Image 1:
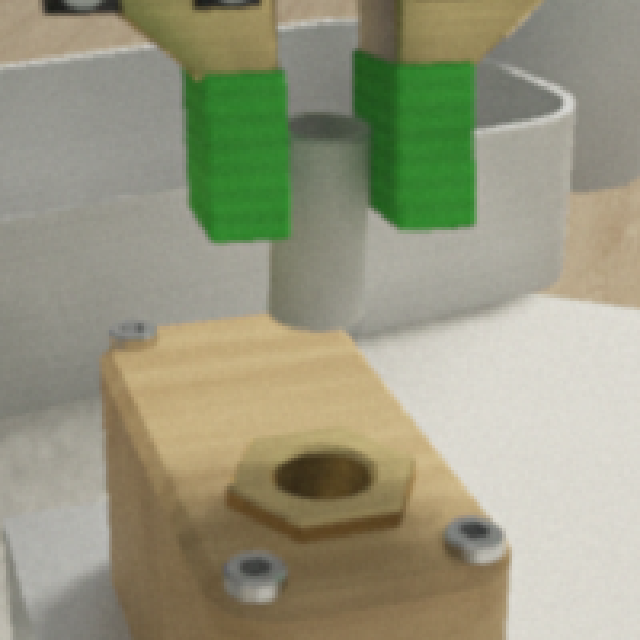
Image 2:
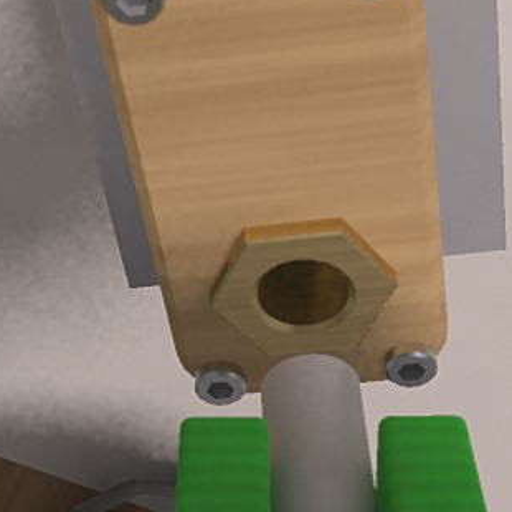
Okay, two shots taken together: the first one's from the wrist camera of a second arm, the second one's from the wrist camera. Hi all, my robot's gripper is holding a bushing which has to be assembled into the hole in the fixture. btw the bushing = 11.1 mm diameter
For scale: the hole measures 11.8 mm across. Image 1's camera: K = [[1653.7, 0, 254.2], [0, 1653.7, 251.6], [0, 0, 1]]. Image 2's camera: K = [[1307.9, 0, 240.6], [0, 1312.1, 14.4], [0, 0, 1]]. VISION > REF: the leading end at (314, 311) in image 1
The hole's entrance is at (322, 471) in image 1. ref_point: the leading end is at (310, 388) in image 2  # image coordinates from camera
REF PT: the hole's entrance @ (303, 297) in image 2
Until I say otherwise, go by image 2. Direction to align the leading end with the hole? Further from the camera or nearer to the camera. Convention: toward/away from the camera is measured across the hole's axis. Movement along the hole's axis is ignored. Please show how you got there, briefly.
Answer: Image 2: leading end at (310, 388), hole at (303, 297)
Image 1: leading end at (314, 311), hole at (322, 471)
Let g be the gap along the axis, d the offset away from image 2's camera, and s the offset to the right in image 2
s ≈ 0.2 mm
In image 2 it looks 9.9 mm out along the axis: 0.72 g + 0.69 d = 9.9
In image 1 it looks 18.4 mm out along the axis: 0.86 g - 0.49 d + 0.12 s = 18.4
Solving: g = 18.5 mm, d = -5.0 mm
So: further
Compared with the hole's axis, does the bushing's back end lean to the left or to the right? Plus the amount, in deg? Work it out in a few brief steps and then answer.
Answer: Leading end at (310, 388)
10 mm back along its center line: (318, 464)
If it were straight, that would be at (314, 464)
The difference has a component of 3.5 px to the right
At about 9.52 px/mm, that's 3.5 / 9.52 = 0.4 mm
Its back end leans asin(0.4 / 10) = 2° that way, so its leading end points to the left
So: 2° right
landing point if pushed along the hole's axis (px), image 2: (303, 268)
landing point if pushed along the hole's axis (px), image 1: (313, 450)
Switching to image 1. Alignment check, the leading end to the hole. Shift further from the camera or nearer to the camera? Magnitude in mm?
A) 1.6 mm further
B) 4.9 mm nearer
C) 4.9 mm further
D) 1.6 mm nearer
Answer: B
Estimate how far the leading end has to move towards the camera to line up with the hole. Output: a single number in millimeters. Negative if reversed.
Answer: 4.9
